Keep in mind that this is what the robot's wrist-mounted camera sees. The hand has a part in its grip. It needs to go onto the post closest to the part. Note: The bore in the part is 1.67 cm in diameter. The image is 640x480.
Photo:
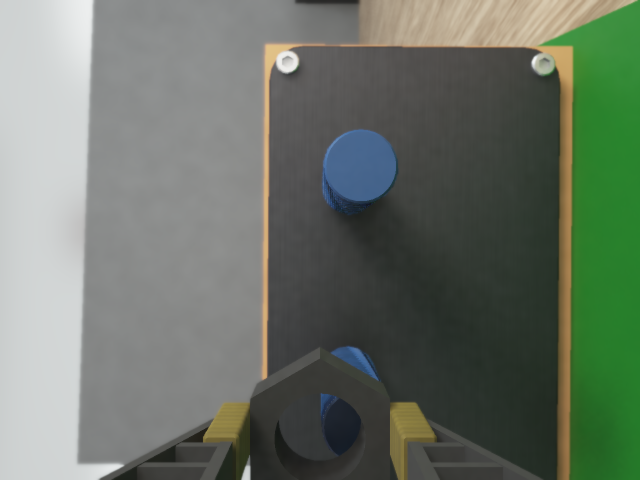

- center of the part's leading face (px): [320, 419]
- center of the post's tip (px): [359, 427]
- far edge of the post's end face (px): [362, 462]
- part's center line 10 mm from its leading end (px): [320, 433]
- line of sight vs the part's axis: 15 deg
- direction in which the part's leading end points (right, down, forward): [0.00, 0.00, 1.00]
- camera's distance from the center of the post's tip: 14.6 cm
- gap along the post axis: 2.7 mm
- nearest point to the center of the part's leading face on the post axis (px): [359, 431]
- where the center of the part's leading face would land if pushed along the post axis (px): [320, 416]
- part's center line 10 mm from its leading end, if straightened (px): [320, 433]

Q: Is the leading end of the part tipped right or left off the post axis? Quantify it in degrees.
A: 0 deg

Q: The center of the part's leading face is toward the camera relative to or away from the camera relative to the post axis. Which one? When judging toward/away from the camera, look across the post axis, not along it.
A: toward

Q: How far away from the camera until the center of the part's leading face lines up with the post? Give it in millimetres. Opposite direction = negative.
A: 3.2
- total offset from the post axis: 8.4 mm
